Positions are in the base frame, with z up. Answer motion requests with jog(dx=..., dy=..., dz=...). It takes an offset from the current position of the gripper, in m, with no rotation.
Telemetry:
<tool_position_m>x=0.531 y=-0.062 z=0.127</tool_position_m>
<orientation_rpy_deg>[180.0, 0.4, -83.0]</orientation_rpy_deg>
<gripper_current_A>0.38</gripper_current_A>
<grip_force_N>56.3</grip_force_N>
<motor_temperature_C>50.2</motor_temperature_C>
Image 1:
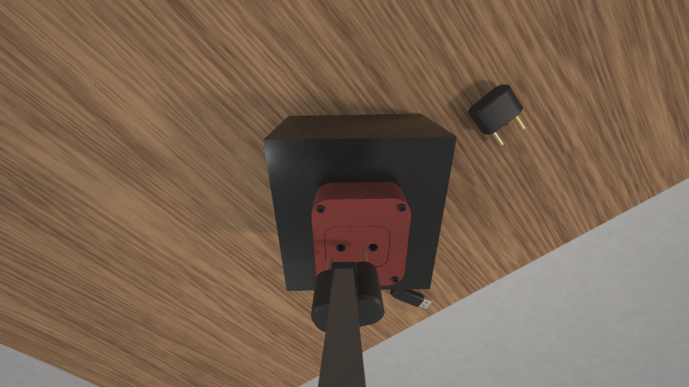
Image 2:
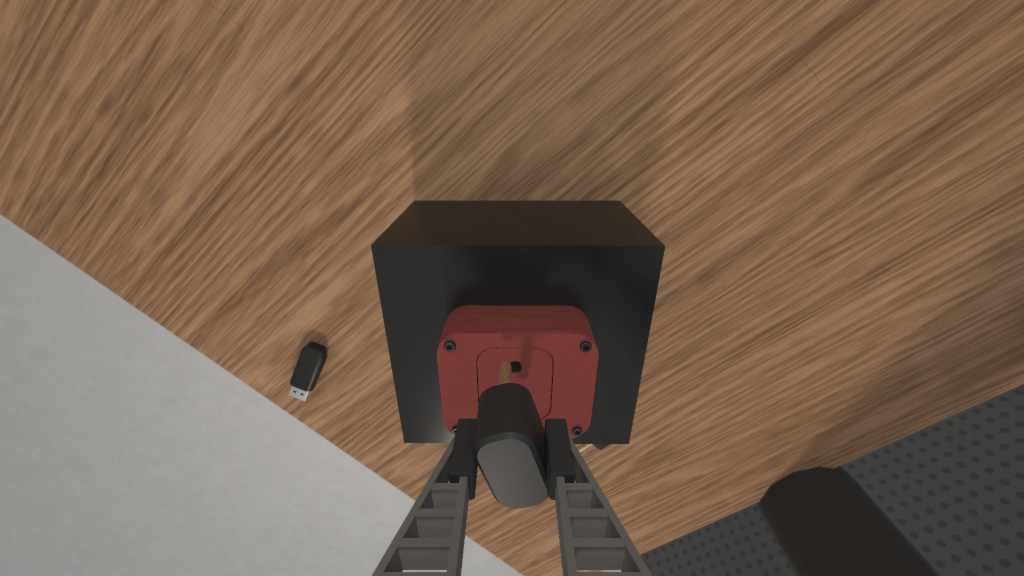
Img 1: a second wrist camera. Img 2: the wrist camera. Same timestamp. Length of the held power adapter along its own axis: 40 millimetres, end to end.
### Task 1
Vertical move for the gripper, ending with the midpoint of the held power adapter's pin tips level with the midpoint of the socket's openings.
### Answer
jog(dx=0.000, dy=0.000, dz=-0.006)
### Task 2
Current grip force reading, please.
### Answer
56.3 N
